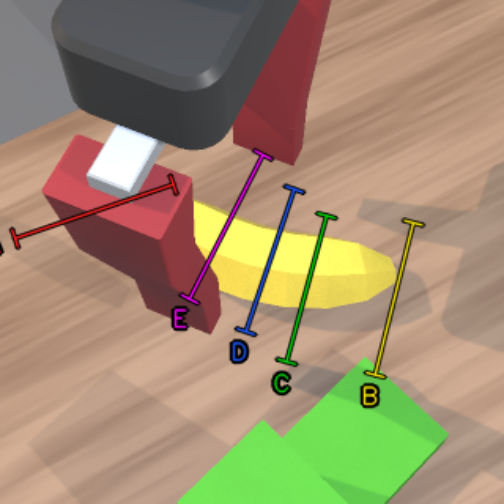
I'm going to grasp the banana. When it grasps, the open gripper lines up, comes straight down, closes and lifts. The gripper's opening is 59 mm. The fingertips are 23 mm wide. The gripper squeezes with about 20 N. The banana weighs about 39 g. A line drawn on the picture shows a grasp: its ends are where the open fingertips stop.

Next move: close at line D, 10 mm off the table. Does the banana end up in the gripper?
Yes
